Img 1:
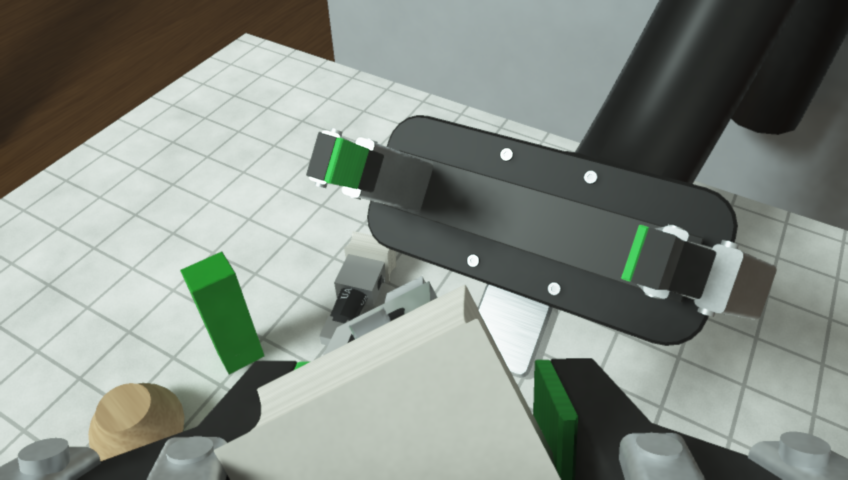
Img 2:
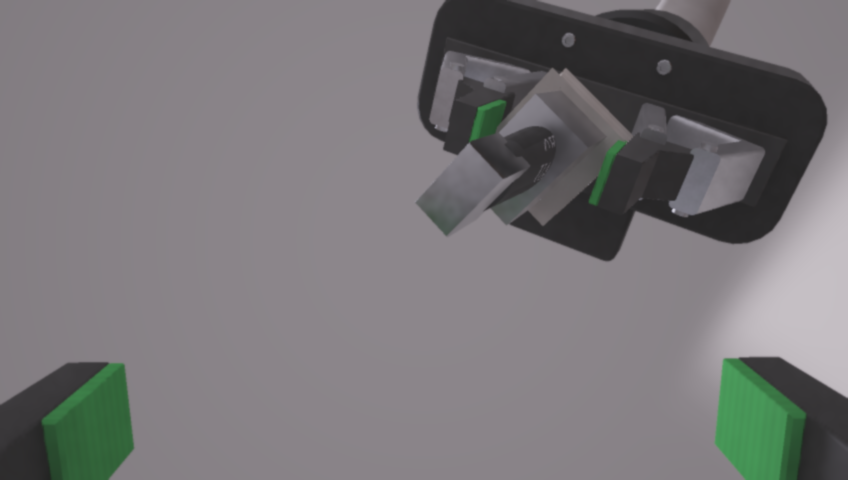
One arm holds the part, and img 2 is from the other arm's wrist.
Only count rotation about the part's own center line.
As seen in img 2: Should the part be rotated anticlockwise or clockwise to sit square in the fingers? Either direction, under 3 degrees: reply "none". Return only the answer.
anticlockwise
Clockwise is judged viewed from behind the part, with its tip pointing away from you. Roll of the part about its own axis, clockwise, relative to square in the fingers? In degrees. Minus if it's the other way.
-27
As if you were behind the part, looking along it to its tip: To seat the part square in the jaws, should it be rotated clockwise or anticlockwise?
clockwise
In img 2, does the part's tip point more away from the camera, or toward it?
toward
